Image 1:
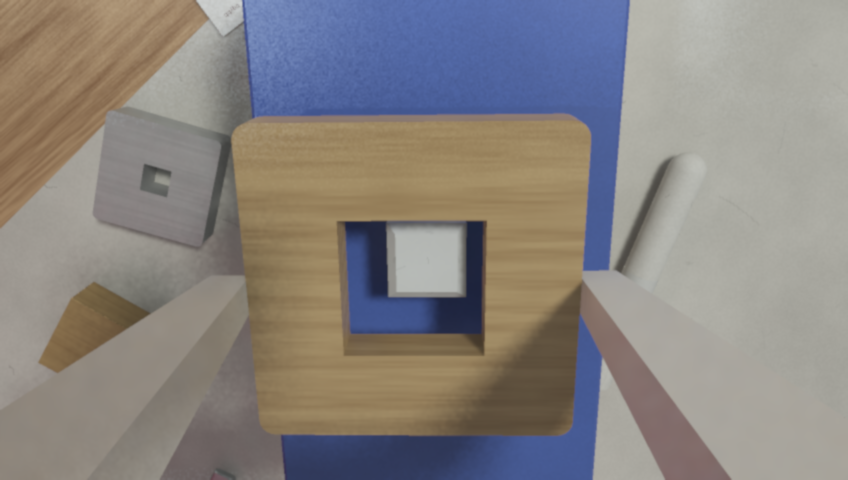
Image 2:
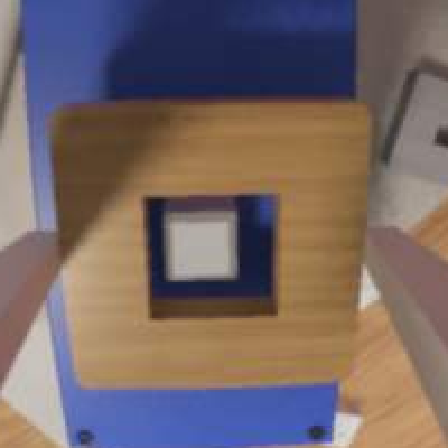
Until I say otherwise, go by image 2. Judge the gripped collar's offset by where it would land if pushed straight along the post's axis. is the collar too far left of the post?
no
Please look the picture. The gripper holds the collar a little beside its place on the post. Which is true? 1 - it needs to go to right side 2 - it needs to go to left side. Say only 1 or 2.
2
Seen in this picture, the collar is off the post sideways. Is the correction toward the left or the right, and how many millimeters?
Toward the left, 2.4 mm
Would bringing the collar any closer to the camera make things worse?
Yes
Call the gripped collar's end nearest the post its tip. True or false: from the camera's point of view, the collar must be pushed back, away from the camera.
True
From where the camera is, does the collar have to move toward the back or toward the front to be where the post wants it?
back
